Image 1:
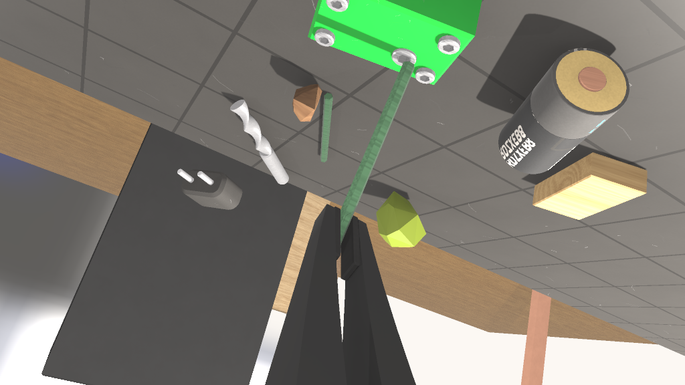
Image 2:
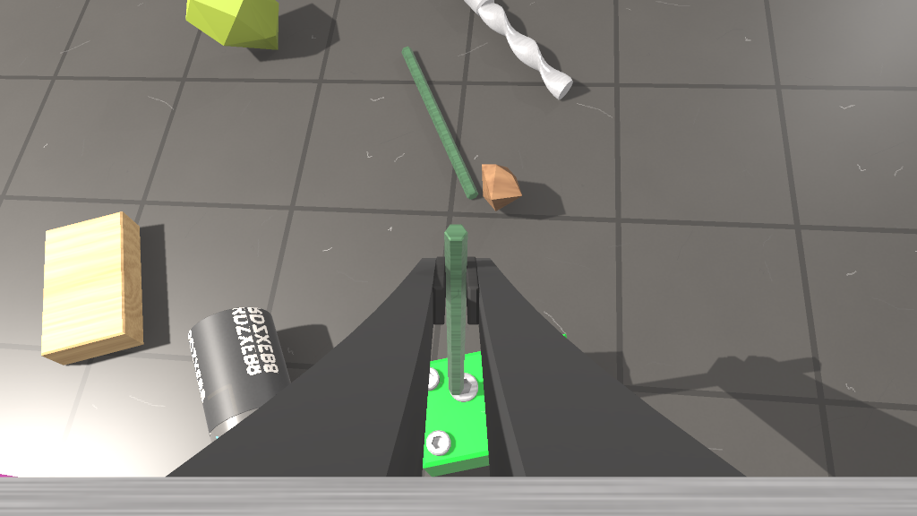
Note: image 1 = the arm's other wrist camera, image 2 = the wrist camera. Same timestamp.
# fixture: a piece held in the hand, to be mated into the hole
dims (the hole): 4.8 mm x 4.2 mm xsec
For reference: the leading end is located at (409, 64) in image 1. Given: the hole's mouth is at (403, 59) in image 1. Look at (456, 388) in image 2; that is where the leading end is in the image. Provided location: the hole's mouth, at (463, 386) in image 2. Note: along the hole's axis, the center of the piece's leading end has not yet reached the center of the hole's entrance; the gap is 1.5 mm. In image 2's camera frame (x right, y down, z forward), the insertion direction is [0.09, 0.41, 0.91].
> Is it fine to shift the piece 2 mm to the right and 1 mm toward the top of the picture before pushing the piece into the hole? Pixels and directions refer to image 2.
Not yet. Tilt the piece's back end 5° to the left and 8° toward the bottom of the picture, pivoting on its leading end. Twist it 10° anticlockwise, as seen from its back end. Then make that move, and push it straight in.
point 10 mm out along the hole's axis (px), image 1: (397, 84)
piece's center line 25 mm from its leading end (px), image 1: (381, 130)
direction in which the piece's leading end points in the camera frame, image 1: [0.38, -0.90, 0.23]
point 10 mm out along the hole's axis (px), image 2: (460, 377)
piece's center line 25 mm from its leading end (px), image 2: (456, 350)
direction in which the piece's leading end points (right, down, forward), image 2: [0.00, 0.55, 0.84]
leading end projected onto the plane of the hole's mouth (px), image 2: (456, 390)
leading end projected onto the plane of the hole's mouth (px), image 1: (410, 60)
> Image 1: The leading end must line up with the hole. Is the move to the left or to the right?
left
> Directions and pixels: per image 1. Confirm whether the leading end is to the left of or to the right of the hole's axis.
right
